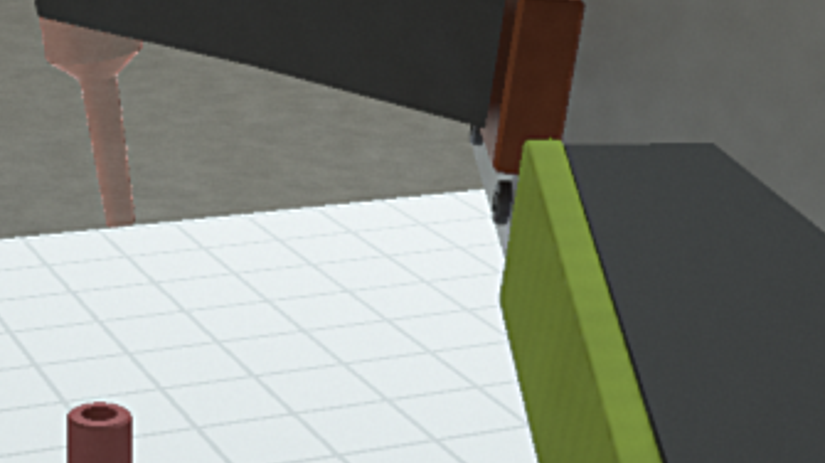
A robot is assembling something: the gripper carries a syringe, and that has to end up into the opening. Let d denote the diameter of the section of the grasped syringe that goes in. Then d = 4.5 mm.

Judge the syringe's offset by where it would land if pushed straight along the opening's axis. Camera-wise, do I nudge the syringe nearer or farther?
farther

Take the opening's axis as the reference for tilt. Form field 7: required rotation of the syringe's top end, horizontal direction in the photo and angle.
Right, 8.3°

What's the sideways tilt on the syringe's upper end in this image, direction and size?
Left, 8.3°

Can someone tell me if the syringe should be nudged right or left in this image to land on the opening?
It should be nudged left.

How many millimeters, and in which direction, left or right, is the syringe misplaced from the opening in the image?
2.9 mm, right

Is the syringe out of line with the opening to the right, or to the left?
right
